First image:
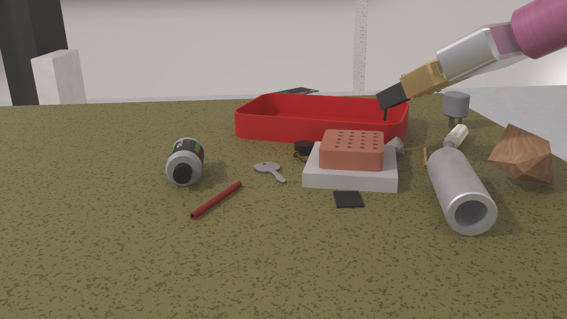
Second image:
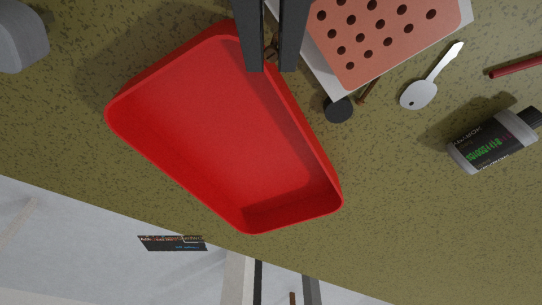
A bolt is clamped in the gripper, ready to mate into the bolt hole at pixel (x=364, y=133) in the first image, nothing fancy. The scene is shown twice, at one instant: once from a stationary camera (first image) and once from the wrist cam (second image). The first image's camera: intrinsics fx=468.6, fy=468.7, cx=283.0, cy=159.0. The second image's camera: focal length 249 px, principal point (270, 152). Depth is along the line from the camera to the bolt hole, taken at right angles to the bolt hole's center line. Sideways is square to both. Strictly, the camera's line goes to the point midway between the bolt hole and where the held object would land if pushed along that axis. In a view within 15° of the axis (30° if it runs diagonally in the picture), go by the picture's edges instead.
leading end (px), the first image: (384, 120)
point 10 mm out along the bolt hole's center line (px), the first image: (364, 124)
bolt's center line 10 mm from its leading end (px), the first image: (385, 111)
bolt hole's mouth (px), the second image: (331, 33)
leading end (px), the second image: (276, 35)
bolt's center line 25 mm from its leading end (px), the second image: (271, 53)
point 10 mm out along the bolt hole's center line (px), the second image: (335, 39)
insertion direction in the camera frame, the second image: [0.00, -0.68, 0.73]
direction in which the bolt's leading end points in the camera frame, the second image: [0.12, -0.68, 0.72]
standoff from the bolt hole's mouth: 7.8 mm
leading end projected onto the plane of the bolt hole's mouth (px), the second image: (276, 31)
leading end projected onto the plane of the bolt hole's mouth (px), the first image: (384, 127)
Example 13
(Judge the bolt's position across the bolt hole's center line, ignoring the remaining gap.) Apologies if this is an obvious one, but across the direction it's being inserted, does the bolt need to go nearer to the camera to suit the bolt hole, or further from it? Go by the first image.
nearer
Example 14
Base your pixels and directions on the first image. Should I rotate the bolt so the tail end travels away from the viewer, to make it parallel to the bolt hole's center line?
no
